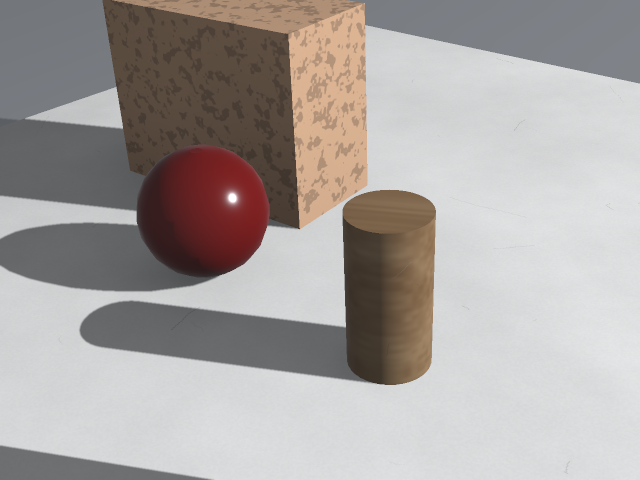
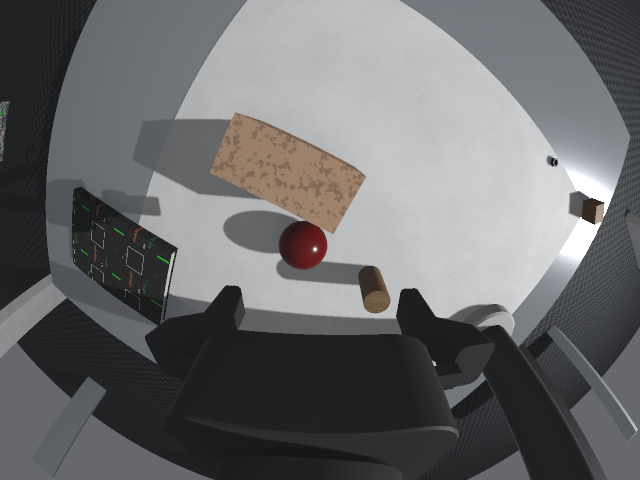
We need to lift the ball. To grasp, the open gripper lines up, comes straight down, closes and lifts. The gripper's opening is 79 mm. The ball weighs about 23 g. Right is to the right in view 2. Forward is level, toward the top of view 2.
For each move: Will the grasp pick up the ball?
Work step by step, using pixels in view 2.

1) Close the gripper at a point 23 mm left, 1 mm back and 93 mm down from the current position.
Open fingertips: [250, 238] and [343, 239]
Their height above the table: 25 mm
Way in: clear.
The fingers overlap it by 17 mm from their tips.
Width at the pads: 40 mm
Once gripped, the pads press on it about 10° from head-on.
Weight: about 23 g
Center of mass: [302, 245], 8 mm horizontally from the middle of where it's gripped
The pads can hold that.
Answer: Yes.
